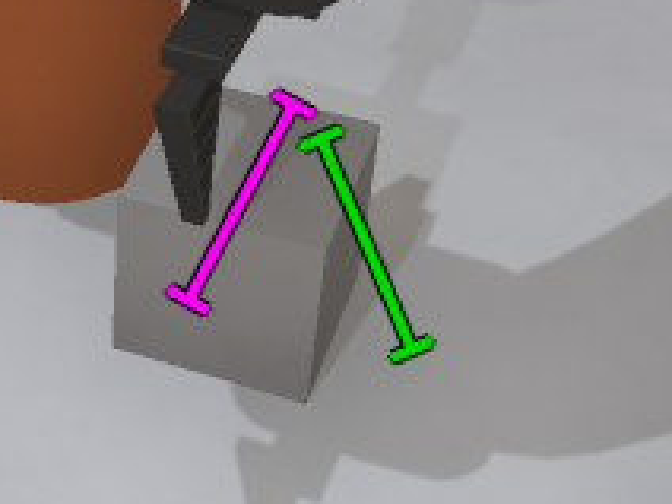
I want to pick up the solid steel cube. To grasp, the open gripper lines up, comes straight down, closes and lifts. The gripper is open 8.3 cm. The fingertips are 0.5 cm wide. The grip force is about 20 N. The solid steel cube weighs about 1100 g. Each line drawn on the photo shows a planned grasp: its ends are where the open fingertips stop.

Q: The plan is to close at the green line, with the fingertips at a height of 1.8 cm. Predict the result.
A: It slips out of the fingers as they lift.
